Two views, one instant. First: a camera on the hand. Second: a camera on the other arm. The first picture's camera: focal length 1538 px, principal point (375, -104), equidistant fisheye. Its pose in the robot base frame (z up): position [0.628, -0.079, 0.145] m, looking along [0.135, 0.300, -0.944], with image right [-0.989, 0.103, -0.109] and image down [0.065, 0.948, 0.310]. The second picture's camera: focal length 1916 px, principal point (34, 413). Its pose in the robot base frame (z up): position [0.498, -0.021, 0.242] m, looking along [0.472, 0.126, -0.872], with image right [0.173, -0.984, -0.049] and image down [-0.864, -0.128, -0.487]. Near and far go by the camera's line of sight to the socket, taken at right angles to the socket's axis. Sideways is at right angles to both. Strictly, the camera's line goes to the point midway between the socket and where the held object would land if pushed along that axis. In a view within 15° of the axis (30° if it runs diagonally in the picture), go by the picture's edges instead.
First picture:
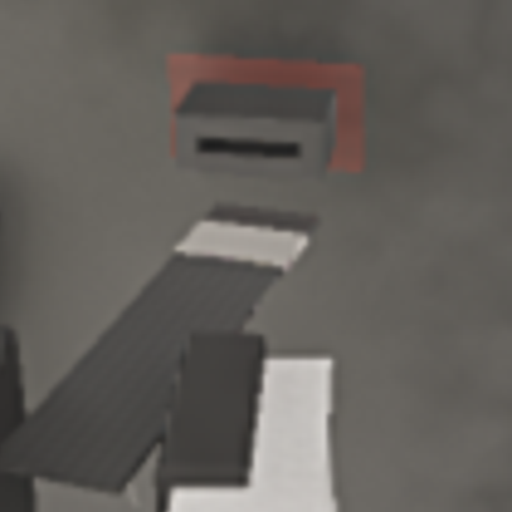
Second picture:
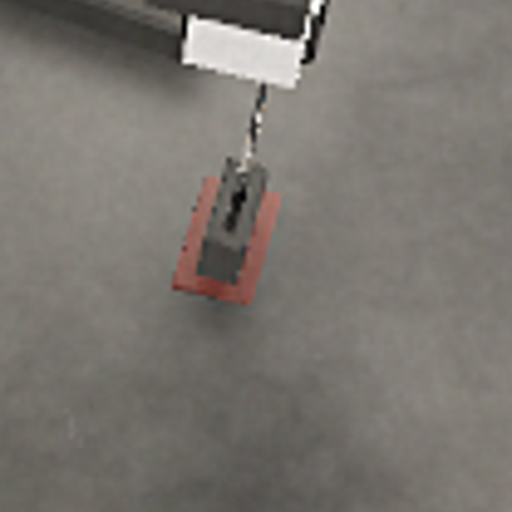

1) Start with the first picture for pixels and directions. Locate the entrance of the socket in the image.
(247, 148)

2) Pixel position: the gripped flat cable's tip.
(268, 214)

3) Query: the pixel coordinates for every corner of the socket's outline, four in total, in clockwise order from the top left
(197, 137), (298, 145), (298, 159), (197, 152)

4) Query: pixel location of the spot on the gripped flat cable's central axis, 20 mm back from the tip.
(186, 315)

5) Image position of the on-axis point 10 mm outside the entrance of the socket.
(228, 189)

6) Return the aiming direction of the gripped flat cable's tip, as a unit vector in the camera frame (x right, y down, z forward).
[0.26, -0.22, 0.94]

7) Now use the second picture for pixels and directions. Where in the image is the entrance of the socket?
(236, 202)

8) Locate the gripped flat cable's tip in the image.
(244, 168)

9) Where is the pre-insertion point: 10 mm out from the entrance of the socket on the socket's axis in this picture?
(245, 162)

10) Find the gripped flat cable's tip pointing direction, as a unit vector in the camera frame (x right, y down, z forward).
[-0.08, 0.59, 0.80]

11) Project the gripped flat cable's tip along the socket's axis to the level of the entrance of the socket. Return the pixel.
(230, 228)

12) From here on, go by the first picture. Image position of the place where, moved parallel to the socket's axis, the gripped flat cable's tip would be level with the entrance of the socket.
(294, 150)

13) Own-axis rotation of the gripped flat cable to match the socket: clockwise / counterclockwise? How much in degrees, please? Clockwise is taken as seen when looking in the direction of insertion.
1.3° clockwise

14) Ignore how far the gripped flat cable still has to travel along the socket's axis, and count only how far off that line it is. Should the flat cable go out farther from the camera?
Yes

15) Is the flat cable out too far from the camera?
No

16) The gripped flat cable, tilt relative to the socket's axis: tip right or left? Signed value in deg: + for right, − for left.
8.3

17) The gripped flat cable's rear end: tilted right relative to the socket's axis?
no

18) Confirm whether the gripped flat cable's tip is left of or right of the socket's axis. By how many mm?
4.3 mm right

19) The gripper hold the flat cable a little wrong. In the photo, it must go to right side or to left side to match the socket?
Left side

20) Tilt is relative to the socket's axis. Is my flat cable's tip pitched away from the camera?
No.

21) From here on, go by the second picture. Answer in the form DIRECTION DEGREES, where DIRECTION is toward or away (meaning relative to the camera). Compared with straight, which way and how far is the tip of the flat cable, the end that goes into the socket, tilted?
toward 9.2

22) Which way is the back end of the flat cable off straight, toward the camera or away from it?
Away from the camera, by 9.2°.

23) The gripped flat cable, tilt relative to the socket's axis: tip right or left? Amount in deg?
0.2° left
